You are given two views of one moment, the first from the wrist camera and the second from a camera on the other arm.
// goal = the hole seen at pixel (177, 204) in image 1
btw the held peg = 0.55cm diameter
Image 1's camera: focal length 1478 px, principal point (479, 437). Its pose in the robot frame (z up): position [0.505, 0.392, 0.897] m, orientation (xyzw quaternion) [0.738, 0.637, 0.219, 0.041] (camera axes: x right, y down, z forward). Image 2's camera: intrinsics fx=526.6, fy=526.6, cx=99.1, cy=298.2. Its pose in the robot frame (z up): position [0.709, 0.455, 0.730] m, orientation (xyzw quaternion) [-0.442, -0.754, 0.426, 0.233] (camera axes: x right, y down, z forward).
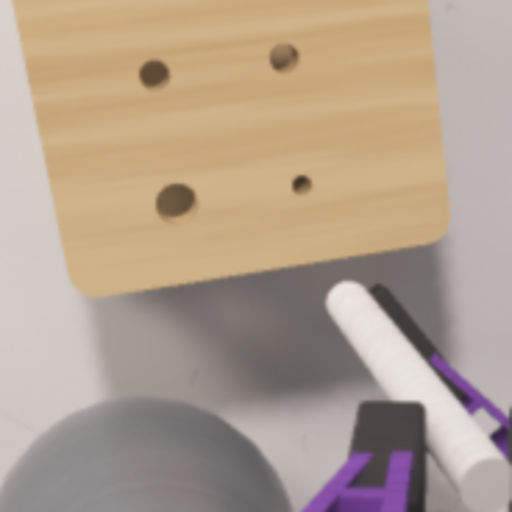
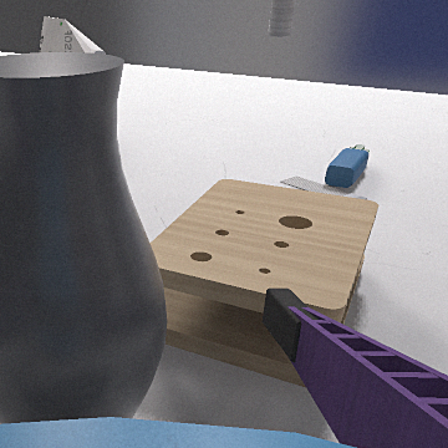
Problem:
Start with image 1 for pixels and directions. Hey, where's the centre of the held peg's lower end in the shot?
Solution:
(348, 302)
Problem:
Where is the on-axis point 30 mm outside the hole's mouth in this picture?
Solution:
(194, 244)
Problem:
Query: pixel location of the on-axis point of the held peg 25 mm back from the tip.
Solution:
(392, 360)
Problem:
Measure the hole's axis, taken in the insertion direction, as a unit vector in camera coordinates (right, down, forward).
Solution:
[-0.27, -0.34, 0.90]
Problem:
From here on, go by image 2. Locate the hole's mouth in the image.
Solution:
(201, 256)
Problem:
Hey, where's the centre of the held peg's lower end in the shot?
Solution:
(278, 35)
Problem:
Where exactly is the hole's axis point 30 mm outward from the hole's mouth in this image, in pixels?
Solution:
(208, 168)
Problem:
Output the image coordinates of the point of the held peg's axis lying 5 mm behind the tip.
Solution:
(282, 13)
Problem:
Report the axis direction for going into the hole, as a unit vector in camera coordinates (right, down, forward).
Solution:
[0.02, 0.85, 0.53]
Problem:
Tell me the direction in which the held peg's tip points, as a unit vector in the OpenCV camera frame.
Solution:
[0.02, 0.84, 0.54]
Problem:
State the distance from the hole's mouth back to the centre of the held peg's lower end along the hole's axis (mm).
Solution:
67.0
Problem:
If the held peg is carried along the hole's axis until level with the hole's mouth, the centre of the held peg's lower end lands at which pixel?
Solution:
(246, 269)
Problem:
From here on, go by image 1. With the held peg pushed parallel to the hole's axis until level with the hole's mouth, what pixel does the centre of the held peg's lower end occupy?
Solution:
(272, 201)
